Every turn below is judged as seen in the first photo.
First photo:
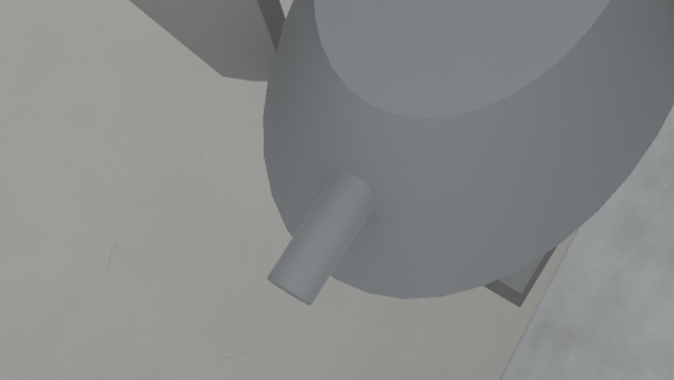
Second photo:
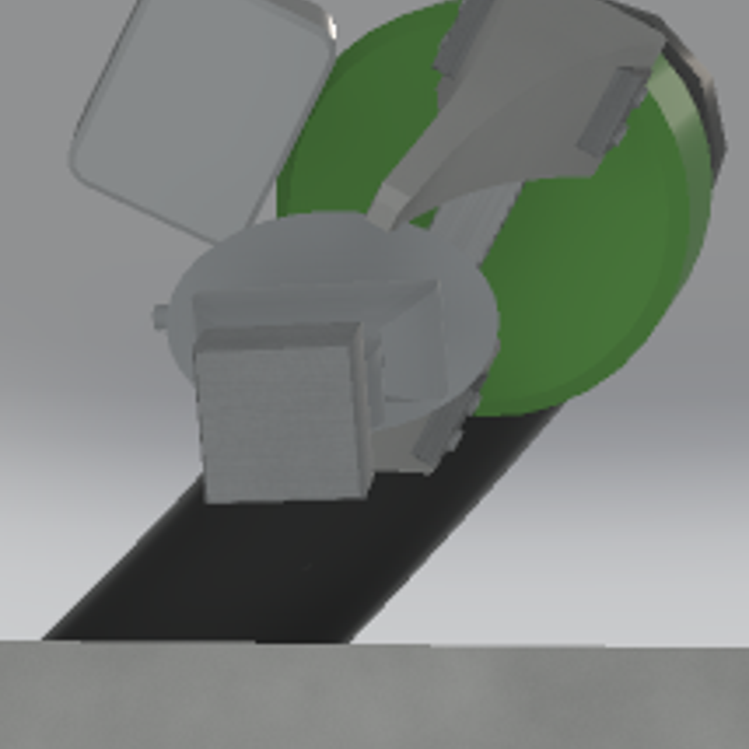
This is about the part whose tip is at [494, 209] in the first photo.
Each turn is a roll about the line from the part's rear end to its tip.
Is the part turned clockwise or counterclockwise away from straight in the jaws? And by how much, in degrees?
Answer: 31° clockwise
